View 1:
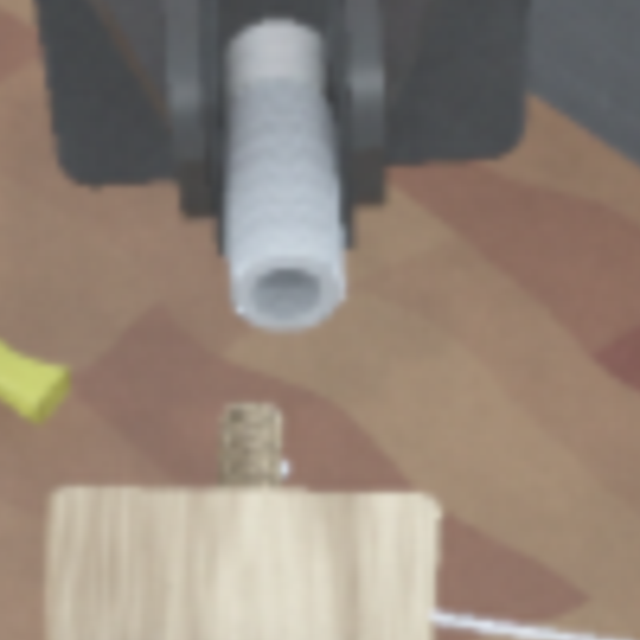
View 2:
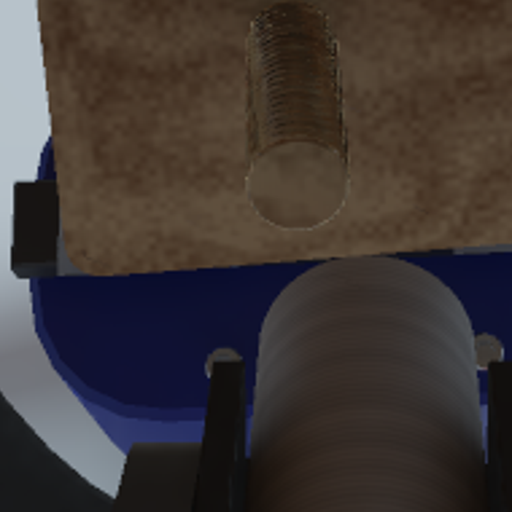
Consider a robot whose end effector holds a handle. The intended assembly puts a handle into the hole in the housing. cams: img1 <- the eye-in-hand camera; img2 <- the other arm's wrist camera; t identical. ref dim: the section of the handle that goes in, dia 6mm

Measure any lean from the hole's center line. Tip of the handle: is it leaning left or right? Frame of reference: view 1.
Right.
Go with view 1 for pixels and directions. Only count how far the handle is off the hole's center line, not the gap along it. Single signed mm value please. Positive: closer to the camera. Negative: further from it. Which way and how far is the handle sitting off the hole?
-2.3
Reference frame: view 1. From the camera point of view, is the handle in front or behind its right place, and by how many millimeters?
Behind, 2.3 mm
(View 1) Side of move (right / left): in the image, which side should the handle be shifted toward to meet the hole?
Right
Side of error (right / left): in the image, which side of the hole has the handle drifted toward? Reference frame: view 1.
Left
